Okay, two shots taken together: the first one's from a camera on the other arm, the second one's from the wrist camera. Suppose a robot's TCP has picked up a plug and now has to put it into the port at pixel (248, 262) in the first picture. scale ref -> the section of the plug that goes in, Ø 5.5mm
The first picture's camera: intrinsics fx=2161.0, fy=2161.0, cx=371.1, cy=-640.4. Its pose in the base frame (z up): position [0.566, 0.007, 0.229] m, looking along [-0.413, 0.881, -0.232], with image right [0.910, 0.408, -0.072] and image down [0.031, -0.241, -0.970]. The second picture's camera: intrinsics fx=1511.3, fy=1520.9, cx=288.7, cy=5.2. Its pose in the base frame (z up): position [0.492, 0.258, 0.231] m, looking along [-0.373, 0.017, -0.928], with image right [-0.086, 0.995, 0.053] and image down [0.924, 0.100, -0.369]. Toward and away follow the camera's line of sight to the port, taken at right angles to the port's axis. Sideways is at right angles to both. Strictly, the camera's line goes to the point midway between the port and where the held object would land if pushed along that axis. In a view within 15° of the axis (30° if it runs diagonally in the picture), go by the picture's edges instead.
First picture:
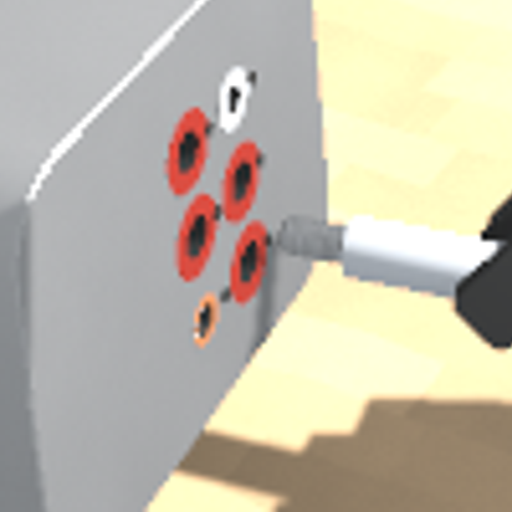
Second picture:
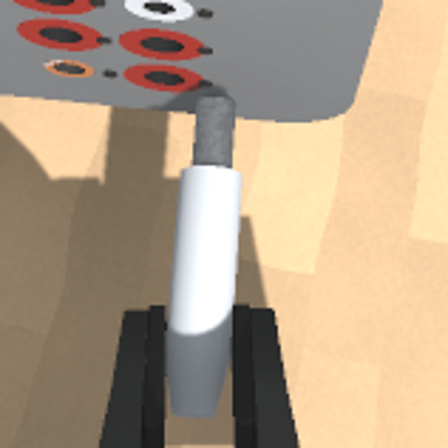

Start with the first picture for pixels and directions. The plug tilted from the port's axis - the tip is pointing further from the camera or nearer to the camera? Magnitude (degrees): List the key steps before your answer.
If it were straight, the plug would be seen about 66° from end-on
It's seen about 68° from end-on
Its tail end leans 68 - 66 = 2° further from the camera, so its tip points nearer to the camera
Answer: nearer, 2°
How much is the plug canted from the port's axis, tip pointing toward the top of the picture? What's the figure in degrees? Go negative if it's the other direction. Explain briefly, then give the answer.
Tip at (284, 233)
20 mm back along its center line: (410, 258)
If it were straight, that would be at (408, 260)
The difference has a component of 2.9 px toward the top of the picture
At about 7.47 px/mm, that's 2.9 / 7.47 = 0.4 mm
Its tail end leans asin(0.4 / 20) = 1° that way, so its tip points toward the bottom of the picture
Answer: -1
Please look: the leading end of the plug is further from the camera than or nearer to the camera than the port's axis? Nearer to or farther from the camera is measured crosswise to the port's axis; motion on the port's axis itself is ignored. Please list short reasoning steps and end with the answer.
The first picture: tip at (284, 233), port at (248, 262)
The second picture: tip at (217, 97), port at (164, 78)
Let g be the gap along the axis, d the offset away from the first picture's camera, and s the offset downward in the first picture
s ≈ -4.9 mm
In the first picture it looks 4.3 mm out along the axis: 0.91 g + 0.42 d = 4.3
In the second picture it looks 7.6 mm across the axis (right is positive): 0.81 d - 0.58 s = 7.6
Solving: g = 2.0 mm, d = 5.9 mm
Answer: further
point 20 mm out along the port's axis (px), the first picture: (374, 291)
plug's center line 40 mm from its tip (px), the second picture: (194, 393)
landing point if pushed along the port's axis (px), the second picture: (218, 83)
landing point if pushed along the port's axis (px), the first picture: (272, 230)
